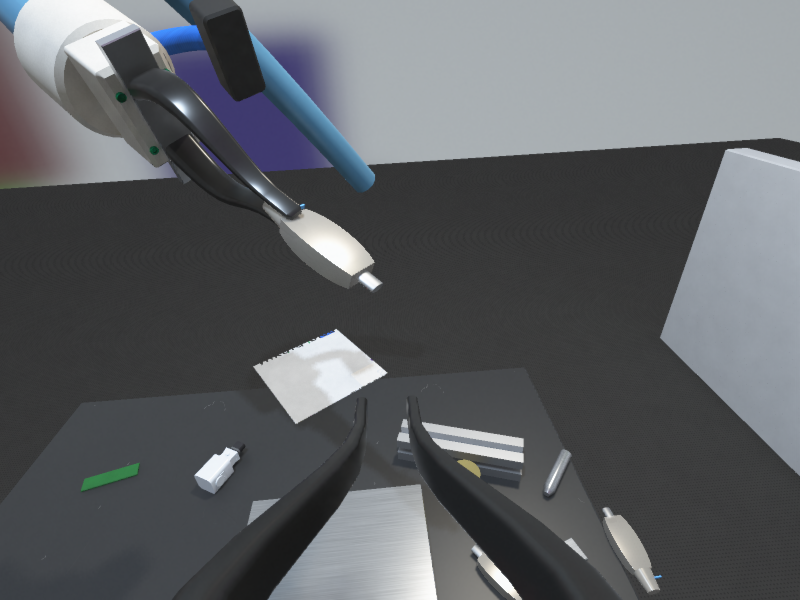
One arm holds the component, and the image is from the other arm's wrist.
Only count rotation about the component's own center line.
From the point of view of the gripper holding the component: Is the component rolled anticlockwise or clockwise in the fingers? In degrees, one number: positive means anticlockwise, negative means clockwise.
21.0
